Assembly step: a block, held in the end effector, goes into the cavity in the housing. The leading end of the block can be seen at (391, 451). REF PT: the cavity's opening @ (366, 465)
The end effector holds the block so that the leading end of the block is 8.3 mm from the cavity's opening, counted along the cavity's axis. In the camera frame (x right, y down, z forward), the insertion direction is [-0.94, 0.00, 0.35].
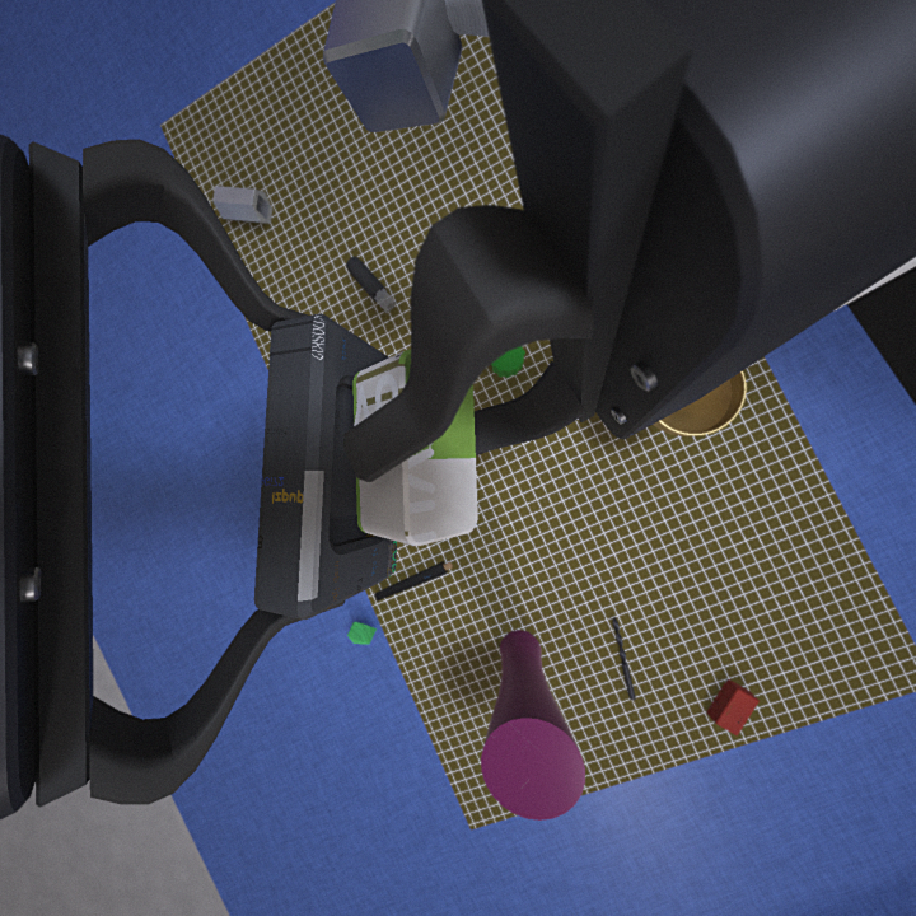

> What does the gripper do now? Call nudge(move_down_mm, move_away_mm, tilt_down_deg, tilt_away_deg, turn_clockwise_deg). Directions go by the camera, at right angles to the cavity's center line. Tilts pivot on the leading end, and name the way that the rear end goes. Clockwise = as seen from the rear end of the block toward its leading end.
nudge(3.9, -0.4, 2, 25, 5)
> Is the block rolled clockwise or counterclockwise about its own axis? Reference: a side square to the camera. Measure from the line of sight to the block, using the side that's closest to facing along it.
Clockwise
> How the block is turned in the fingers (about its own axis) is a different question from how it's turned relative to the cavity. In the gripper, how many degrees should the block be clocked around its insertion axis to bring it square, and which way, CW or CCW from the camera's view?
4° CW
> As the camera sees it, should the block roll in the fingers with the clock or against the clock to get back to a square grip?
with the clock
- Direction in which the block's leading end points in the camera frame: [-0.70, 0.03, 0.71]
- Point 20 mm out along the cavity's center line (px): (427, 465)
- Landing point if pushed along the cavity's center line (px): (367, 451)
